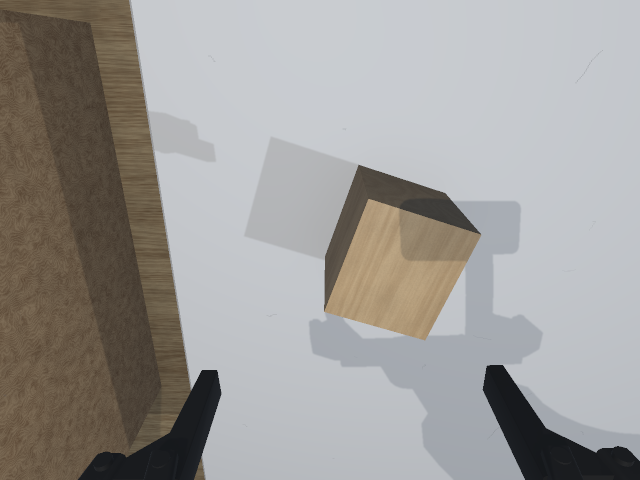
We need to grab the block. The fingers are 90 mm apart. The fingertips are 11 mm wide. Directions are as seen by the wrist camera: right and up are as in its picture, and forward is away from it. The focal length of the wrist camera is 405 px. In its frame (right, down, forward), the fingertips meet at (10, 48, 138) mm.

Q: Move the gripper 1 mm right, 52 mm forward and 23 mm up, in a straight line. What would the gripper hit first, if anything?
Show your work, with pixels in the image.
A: Path of the gripper's tip: (350, 380) to (344, 291)
Height above the table: 162 mm to 105 mm
Nothing is in the way.
Answer: Nothing

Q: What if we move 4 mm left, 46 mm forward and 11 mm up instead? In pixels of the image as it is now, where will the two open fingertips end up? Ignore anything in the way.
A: (235, 323) and (433, 319)

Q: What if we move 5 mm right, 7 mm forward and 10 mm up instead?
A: (237, 348) and (489, 343)

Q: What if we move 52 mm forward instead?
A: (246, 343) and (439, 339)
